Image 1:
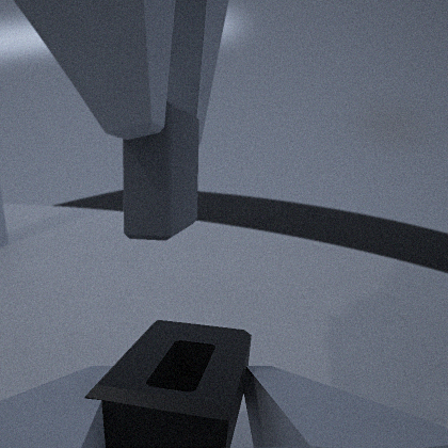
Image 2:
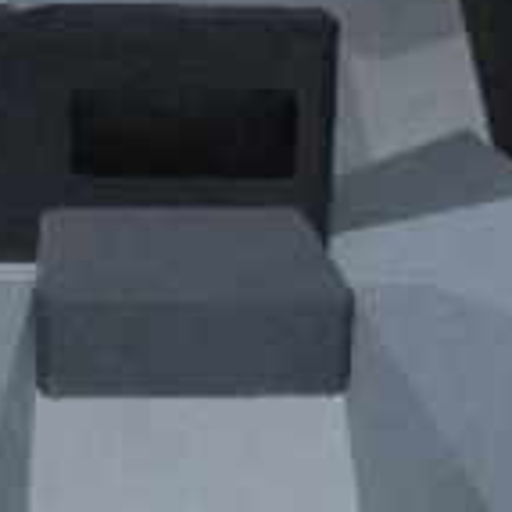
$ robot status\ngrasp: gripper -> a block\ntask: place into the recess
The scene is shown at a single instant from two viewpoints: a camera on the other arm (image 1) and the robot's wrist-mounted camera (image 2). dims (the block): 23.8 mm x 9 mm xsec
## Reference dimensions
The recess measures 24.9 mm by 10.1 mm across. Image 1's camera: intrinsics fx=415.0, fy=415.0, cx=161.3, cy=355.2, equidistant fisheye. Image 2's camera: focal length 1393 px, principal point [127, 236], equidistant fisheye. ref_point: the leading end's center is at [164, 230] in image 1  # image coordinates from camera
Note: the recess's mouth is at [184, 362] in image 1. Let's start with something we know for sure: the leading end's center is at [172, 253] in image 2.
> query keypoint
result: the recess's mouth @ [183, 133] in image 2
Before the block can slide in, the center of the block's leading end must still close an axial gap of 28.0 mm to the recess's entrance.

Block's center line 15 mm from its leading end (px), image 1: [164, 157]
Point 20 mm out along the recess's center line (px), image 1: [187, 272]
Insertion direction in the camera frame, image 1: [-0.01, 0.91, 0.41]
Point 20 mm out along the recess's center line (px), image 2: [191, 174]
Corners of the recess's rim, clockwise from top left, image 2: [69, 86], [298, 89], [295, 179], [69, 176]
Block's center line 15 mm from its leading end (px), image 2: [186, 305]
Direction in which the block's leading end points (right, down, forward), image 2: [-0.04, -0.27, 0.96]
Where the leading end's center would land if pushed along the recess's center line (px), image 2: [164, 182]
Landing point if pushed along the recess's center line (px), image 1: [162, 356]
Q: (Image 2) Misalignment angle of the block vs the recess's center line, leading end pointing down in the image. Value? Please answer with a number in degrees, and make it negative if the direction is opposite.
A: 0
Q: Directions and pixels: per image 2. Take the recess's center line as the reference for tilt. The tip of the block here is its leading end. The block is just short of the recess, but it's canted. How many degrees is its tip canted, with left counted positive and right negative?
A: +3°
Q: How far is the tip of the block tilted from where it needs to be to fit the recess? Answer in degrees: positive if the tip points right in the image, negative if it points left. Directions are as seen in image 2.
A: -3°
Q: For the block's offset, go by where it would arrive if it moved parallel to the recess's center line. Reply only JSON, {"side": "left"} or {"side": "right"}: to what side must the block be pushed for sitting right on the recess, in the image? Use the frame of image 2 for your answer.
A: {"side": "right"}
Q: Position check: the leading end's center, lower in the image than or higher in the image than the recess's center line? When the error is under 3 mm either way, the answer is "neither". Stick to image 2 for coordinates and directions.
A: Lower
